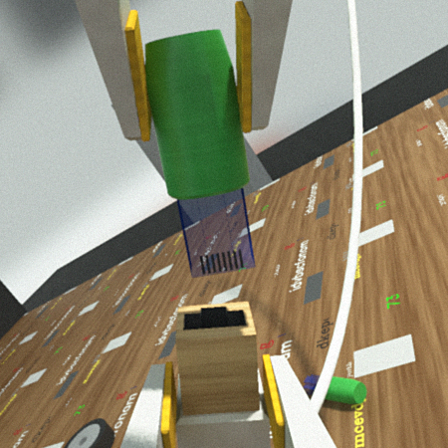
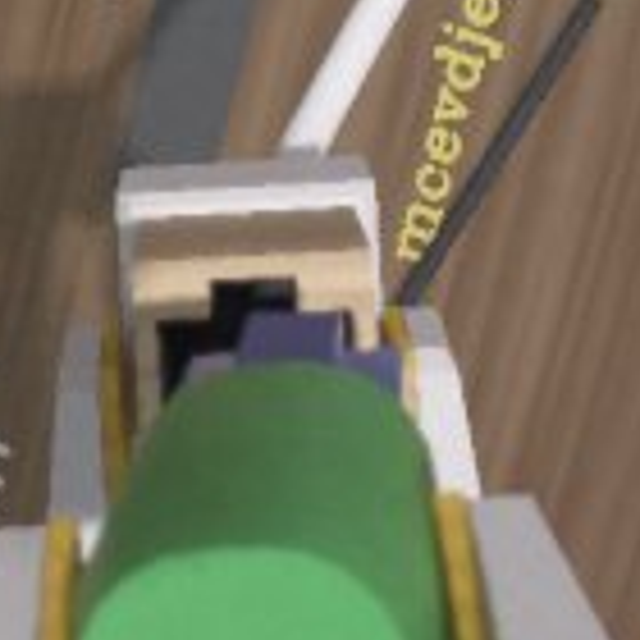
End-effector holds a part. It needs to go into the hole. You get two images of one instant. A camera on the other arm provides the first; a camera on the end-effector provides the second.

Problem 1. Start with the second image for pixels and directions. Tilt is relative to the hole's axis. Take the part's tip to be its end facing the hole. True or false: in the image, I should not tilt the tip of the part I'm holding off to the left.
False
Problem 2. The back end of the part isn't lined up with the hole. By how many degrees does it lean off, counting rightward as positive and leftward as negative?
-5°
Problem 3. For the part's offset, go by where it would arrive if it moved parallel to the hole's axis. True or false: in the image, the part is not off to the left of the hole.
True
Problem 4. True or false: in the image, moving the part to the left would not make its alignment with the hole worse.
True
